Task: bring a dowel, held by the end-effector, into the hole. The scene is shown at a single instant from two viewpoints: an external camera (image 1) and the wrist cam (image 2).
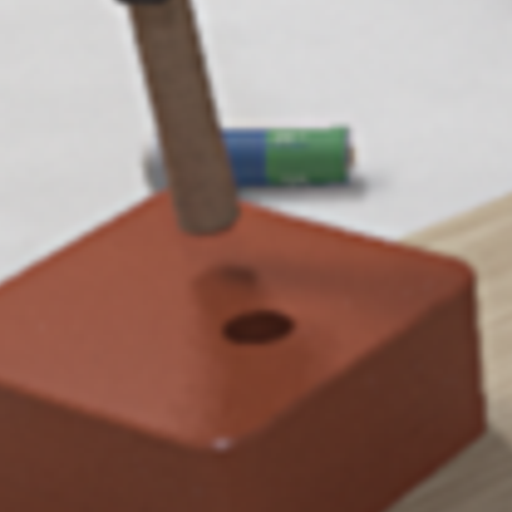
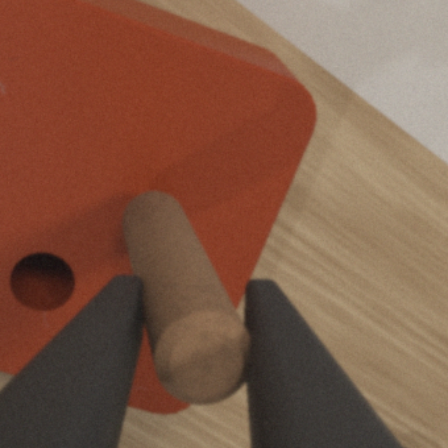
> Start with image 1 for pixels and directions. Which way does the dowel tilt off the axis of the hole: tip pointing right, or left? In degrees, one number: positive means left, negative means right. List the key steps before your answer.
Tip at [211, 228]
30 mm back along its center line: [178, 86]
If it were straight, that would be at [193, 89]
The difference has a component of 14.2 px left
At about 5.21 px/mm, that's 14.2 / 5.21 = 2.7 mm
Its back end leans asin(2.7 / 30) = 5° that way, so its tip points right
Answer: -5
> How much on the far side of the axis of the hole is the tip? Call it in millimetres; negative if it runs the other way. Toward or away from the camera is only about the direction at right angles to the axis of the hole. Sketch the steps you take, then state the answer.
Image 1: tip at [211, 228], hole at [258, 327]
Image 2: tip at [152, 219], hole at [42, 282]
Let g be the gap along the axis, d the offset away from image 1's camera, and s the offset to the right in image 1
s ≈ -6.6 mm
In image 1 it looks 20.8 mm out along the axis: 0.89 g + 0.46 d = 20.8
In image 2 it looks 19.9 mm across the axis (right is positive): 0.83 d + 0.56 s = 19.9
Solving: g = 8.7 mm, d = 28.4 mm
Answer: 28.4
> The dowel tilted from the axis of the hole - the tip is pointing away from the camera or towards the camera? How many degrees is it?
5° towards
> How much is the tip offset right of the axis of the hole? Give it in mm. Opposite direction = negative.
-6.6
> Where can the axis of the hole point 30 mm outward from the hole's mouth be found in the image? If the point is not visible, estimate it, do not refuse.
[240, 186]
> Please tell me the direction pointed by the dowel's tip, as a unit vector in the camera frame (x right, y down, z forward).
[0.15, 0.89, 0.42]
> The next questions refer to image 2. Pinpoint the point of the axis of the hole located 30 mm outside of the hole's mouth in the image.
[31, 348]
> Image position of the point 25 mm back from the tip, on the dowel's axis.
[165, 253]
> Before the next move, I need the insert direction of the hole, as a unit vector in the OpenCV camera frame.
[-0.09, -0.38, 0.92]
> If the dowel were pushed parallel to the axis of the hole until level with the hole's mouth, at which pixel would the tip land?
[151, 205]
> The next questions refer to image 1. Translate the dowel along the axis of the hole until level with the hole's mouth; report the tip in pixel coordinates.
[216, 265]
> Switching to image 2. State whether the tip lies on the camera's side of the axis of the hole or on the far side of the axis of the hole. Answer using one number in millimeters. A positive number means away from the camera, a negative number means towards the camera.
-18.8
